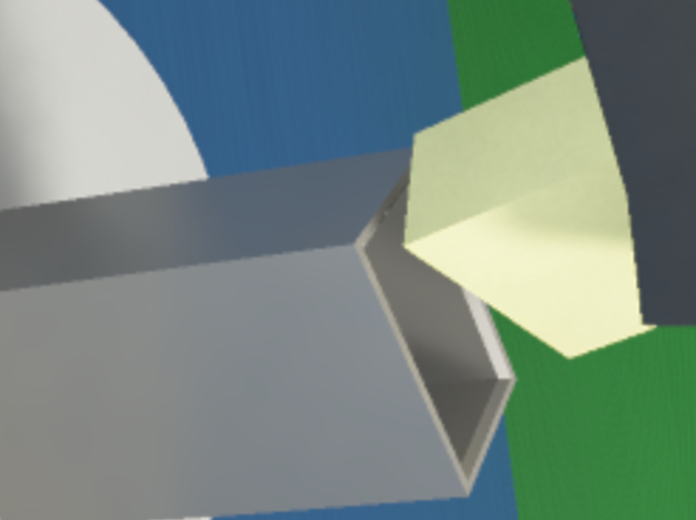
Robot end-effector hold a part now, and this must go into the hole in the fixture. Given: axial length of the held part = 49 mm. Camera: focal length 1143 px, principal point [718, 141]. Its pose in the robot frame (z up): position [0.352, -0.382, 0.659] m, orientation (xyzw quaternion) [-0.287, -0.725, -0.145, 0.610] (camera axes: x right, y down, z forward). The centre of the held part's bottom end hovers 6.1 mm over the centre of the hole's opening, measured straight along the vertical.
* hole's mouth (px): [445, 320]
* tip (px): [490, 253]
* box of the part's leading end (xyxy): [403, 144, 561, 352]
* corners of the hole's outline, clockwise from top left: [423, 171], [506, 377], [467, 468], [370, 249]
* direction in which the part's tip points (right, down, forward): [-0.88, 0.36, 0.32]
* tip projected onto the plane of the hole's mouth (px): [445, 259]
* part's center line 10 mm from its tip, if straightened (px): [567, 243]
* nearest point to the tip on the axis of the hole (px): [491, 314]

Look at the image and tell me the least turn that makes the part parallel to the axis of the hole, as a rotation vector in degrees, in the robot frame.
[-15, 2, 0]

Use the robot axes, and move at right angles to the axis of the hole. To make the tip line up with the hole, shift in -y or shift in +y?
+y

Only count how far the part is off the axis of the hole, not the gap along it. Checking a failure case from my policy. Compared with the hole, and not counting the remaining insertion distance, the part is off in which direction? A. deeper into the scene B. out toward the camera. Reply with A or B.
A

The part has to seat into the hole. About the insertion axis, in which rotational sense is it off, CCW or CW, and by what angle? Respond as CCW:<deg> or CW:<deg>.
CCW:25

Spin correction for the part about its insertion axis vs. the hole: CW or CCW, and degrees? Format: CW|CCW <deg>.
CW 25

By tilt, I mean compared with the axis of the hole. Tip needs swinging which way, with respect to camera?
Toward the camera.

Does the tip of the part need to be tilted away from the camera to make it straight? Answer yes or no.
no

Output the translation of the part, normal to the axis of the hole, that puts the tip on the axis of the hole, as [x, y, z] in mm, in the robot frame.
[5.9, 4.6, 0.0]

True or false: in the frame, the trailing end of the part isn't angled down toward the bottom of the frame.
True

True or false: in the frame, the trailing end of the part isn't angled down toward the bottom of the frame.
True

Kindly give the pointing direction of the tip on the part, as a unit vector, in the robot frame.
[0.03, 0.26, -0.97]
